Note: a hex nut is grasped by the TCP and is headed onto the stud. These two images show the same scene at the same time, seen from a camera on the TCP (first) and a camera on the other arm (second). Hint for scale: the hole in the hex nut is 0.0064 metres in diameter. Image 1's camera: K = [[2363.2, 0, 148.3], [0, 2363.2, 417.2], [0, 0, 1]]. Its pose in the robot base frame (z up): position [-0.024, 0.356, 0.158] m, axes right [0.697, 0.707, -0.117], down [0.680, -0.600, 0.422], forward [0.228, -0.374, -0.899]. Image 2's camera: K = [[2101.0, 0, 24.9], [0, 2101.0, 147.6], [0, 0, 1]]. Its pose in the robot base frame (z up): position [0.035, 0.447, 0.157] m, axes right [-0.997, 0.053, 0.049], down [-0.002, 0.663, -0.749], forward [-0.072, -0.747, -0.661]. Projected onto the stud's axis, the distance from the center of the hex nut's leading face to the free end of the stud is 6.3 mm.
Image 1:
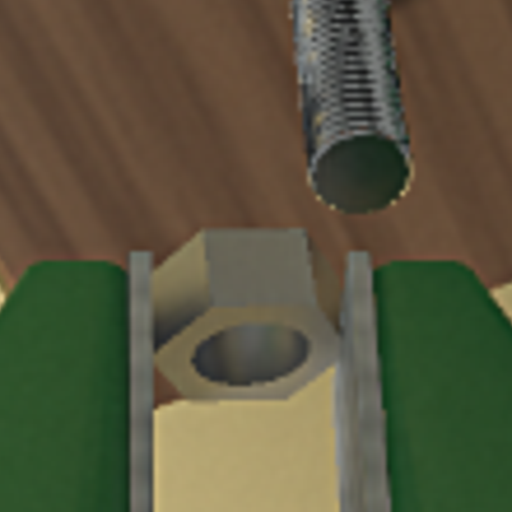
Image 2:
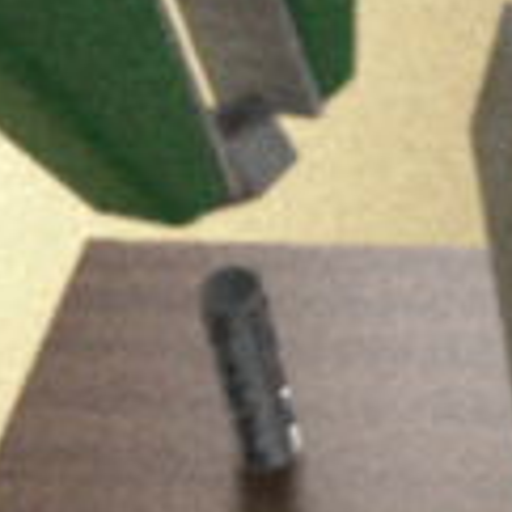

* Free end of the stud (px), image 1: [360, 175]
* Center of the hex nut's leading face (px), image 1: [239, 275]
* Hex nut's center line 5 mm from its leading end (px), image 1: [250, 353]
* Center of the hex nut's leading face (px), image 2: [246, 176]
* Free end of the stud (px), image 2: [230, 288]
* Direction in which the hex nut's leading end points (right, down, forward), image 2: [0.51, 0.77, 0.37]
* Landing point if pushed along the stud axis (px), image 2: [258, 232]
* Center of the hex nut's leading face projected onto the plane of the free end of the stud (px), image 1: [236, 208]
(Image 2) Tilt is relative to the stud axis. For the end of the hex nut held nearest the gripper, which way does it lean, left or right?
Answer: left
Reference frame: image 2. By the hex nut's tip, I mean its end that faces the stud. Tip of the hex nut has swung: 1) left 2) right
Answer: 2
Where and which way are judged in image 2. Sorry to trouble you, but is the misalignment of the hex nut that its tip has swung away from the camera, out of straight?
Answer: No
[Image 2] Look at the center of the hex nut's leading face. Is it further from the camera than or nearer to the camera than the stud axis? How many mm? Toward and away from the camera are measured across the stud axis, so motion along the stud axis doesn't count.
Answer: 6.5 mm further
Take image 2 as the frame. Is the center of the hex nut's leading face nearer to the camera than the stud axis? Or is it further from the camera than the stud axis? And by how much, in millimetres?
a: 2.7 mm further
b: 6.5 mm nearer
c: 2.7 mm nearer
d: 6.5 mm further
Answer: d
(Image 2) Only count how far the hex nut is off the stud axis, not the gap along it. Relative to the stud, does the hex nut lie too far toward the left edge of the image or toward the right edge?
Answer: It lies too far toward the right edge.
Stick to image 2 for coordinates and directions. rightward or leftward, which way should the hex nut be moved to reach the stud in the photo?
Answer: leftward
